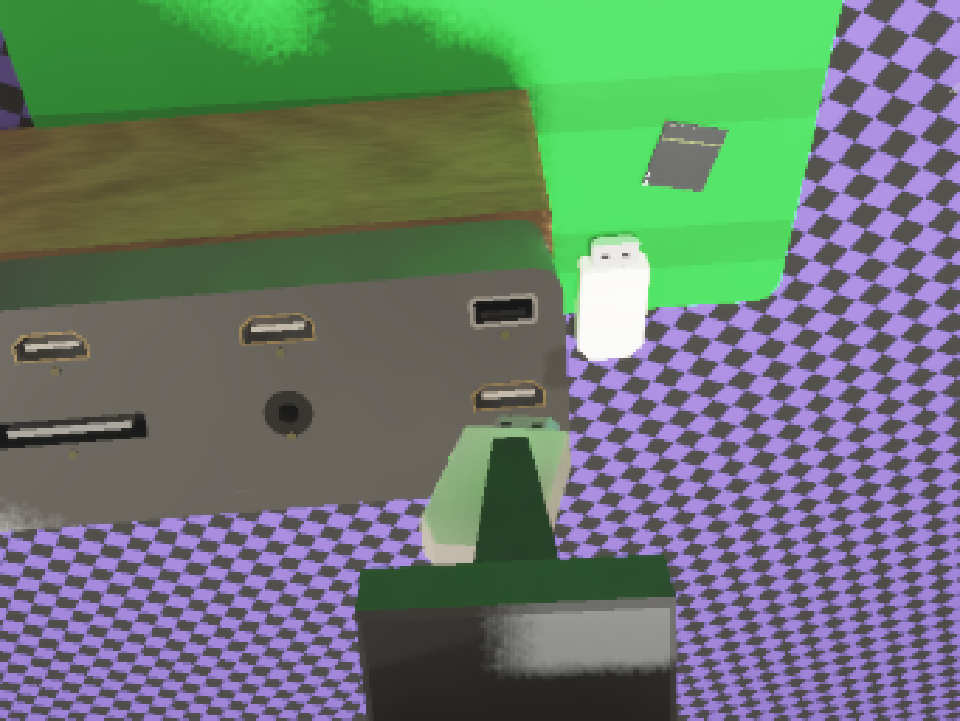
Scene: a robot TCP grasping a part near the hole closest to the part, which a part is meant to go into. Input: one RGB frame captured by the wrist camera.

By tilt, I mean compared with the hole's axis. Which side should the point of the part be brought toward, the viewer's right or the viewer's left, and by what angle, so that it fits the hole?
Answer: The viewer's left, 16°
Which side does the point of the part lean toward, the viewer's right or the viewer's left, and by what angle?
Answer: The viewer's right, 16°
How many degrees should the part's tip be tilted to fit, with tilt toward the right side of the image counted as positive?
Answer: -16°
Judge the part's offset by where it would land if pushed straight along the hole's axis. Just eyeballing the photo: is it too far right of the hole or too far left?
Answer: It's too far right.
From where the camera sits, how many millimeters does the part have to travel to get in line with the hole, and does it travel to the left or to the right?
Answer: 2 mm, to the left
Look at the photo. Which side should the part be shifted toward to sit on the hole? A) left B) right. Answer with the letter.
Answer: A
